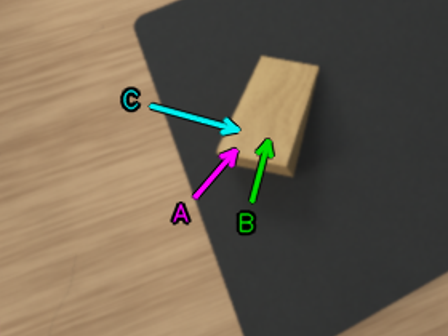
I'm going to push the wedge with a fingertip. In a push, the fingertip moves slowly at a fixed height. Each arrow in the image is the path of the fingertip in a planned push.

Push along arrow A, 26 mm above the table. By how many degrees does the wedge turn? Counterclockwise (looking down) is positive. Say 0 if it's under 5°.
0
